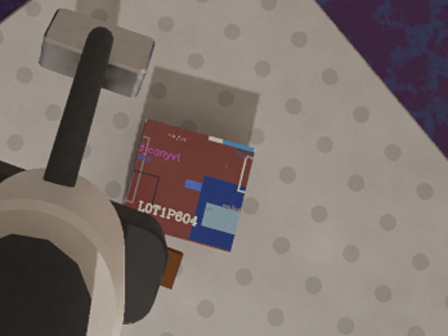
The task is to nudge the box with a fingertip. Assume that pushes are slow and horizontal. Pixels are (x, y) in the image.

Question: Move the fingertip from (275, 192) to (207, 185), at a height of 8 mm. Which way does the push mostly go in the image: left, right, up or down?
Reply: left

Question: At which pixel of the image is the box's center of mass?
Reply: (186, 183)

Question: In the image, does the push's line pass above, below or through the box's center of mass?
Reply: Through it

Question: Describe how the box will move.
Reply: It slides along with almost no turn.
